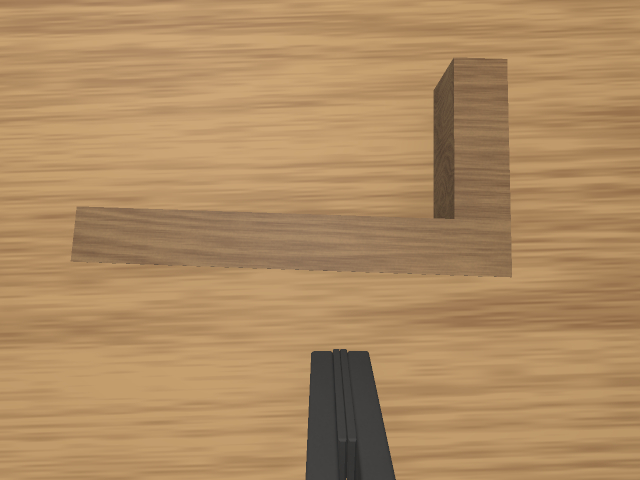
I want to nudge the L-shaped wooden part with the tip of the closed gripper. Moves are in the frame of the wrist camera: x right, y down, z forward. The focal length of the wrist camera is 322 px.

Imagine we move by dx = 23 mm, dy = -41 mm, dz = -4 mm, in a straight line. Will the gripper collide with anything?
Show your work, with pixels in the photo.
Path of the gripper's tip: [339, 367] to [405, 257]
Height above the table: 6 mm to 13 mm
After 33 mm, a finger hits the L-shaped wooden part at [392, 272].
Answer: Yes

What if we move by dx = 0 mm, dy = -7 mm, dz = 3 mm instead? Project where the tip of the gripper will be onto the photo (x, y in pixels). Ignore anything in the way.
[339, 346]
